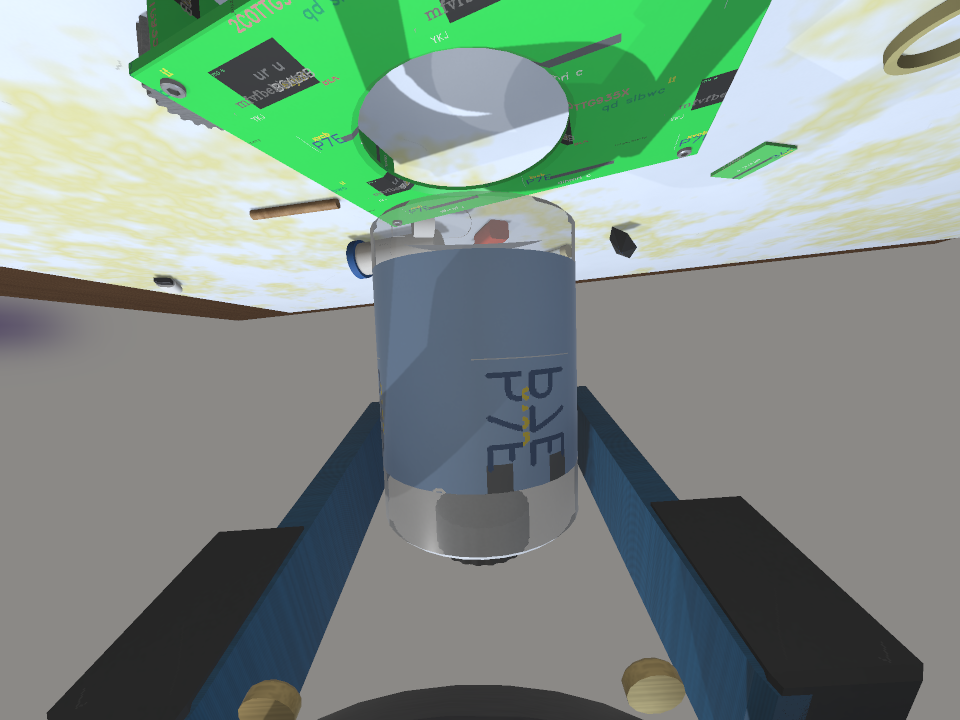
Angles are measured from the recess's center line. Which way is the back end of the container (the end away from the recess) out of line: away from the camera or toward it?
Away from the camera

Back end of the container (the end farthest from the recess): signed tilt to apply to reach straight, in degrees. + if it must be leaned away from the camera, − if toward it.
-4°

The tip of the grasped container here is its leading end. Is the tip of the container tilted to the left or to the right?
The tip is tilted to the right.

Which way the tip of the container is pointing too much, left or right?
It points too much to the right.

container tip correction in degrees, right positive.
-3
